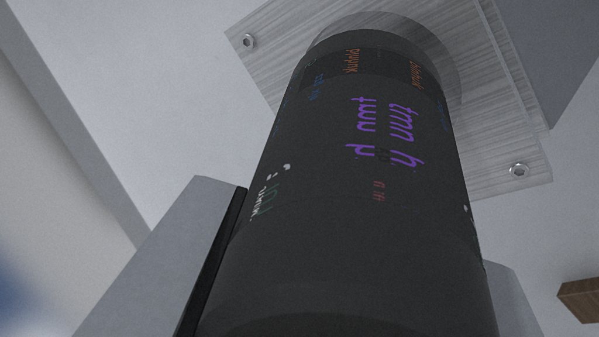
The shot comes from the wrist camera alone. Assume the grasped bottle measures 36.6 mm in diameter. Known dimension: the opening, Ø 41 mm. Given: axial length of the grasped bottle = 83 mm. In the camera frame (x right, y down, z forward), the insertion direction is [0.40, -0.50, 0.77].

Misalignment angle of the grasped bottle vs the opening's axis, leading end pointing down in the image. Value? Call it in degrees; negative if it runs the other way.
-4.5
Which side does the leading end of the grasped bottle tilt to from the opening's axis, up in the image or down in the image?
up
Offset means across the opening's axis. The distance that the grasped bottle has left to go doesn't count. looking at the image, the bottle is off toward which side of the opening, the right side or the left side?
the left side
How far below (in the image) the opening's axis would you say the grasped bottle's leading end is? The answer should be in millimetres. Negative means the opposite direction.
-0.4
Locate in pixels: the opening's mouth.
(374, 96)
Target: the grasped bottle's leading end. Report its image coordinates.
(363, 100)
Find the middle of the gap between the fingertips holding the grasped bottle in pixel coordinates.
(352, 227)
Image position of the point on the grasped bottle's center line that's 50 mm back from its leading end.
(351, 258)
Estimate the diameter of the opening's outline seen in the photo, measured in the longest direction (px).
166 px
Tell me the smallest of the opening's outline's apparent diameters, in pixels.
152 px
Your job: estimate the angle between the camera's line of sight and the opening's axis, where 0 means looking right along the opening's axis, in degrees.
26.6°
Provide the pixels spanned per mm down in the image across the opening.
3.8
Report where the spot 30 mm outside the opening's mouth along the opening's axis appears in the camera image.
(333, 153)
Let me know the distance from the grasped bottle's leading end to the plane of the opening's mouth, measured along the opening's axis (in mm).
4.5 mm
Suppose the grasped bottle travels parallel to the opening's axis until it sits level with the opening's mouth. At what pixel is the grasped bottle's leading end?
(368, 94)
